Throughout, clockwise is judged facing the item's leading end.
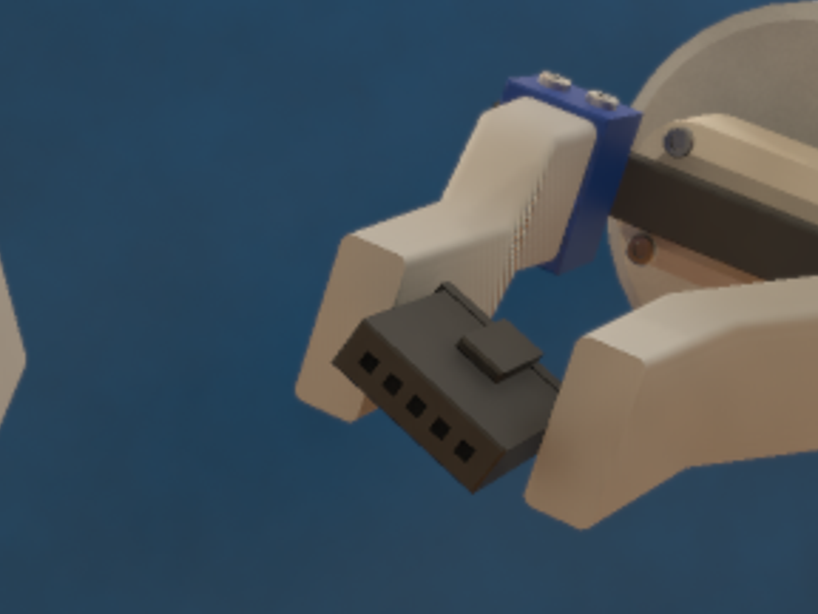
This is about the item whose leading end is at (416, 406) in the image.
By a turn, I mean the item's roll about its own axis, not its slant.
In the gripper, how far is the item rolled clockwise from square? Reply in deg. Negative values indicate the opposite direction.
19
